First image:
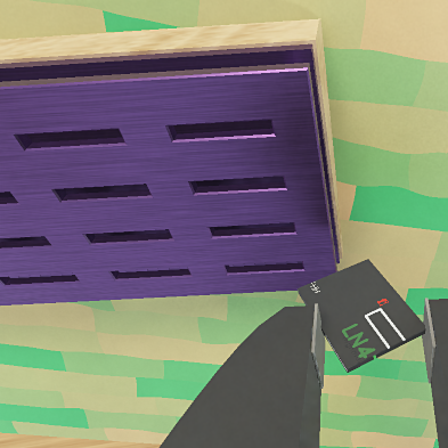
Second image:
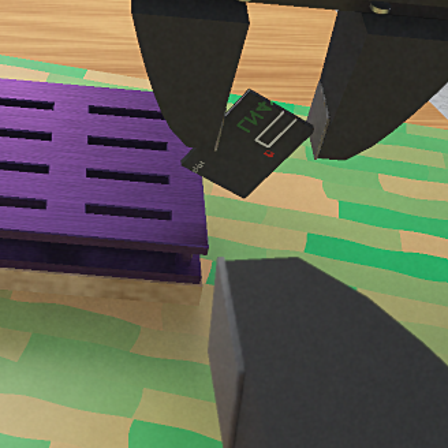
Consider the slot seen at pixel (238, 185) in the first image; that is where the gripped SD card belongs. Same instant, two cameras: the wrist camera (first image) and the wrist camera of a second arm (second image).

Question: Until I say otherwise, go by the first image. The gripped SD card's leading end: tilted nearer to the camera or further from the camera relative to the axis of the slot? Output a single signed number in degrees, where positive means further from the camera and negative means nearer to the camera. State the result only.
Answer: 10
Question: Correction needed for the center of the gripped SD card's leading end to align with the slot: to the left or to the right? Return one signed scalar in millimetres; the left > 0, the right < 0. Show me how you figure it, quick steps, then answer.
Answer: Leading end at (333, 275), slot at (238, 185)
Gap along the axis ≈ 10.5 mm
Pushed straight in, it lands at (334, 251)
Its miss has a component of 105.1 px to the right
Scale that way ≈ 3.4 px/mm
Offset = 105.1 / 3.4 = 30.9 mm
Answer: 30.9
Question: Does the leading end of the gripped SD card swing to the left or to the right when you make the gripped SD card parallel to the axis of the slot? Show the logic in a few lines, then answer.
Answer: Leading end at (333, 275)
30 mm back along its center line: (384, 344)
If it were straight, that would be at (330, 360)
The difference has a component of 50.3 px to the right
At about 3.82 px/mm, that's 50.3 / 3.82 = 13.2 mm
Its tail end leans asin(13.2 / 30) = 26° that way, so its leading end points to the left
Answer: right
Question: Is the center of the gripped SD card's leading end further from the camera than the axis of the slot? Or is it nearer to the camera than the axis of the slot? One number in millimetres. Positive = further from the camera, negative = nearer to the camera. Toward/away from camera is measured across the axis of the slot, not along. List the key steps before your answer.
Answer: The first image: leading end at (333, 275), slot at (238, 185)
The second image: leading end at (212, 180), slot at (127, 143)
Let g be the gap along the axis, d the offset away from the first image's camera, and s the offset to the right in the first image
s ≈ 30.9 mm
In the first image it looks 15.7 mm out along the axis: 0.6 g + 0.78 d - 0.17 s = 15.7
In the second image it looks -7.1 mm out along the axis: 0.77 g - 0.62 d - 0.12 s = -7.1
Solving: g = 10.6 mm, d = 18.7 mm
Answer: 18.7
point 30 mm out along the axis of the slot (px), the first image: (214, 261)
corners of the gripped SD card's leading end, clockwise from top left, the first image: (296, 288), (368, 258), (368, 263), (298, 293)
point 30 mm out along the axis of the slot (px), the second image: (139, 68)
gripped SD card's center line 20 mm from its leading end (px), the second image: (255, 137)
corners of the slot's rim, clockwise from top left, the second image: (88, 136), (166, 142), (167, 150), (88, 143)
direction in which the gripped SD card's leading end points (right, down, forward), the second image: [-0.53, 0.62, 0.58]
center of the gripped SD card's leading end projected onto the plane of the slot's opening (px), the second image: (206, 205)
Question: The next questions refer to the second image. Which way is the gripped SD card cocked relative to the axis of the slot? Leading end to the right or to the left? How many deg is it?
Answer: 27 deg left
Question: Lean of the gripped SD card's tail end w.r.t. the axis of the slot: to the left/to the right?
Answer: right
